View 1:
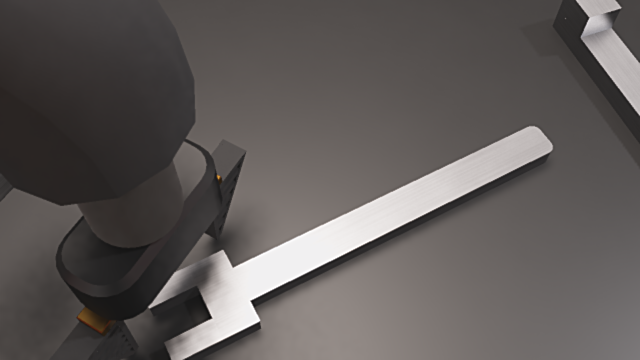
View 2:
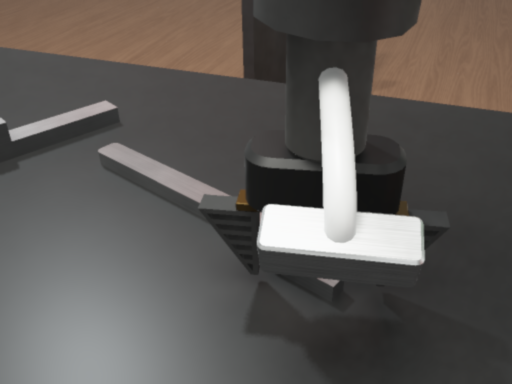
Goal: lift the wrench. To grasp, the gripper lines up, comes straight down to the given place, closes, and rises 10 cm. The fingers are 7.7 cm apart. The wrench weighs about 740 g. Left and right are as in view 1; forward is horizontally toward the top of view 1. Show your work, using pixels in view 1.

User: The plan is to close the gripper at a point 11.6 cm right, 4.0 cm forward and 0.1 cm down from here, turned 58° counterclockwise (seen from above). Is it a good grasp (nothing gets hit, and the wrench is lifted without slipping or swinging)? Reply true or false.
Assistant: Open fingertips: [338, 179] and [400, 278]
Their height above the table: 0.8 cm
Way in: clear.
The fingers overlap it by 0.5 cm from their tips.
Width at the pads: 2.2 cm
Once gripped, the pads press on it head-on.
Weight: about 740 g
Center of mass: [347, 237], 1.4 cm horizontally from the middle of where it's gripped
The pads can hold that.
Answer: true
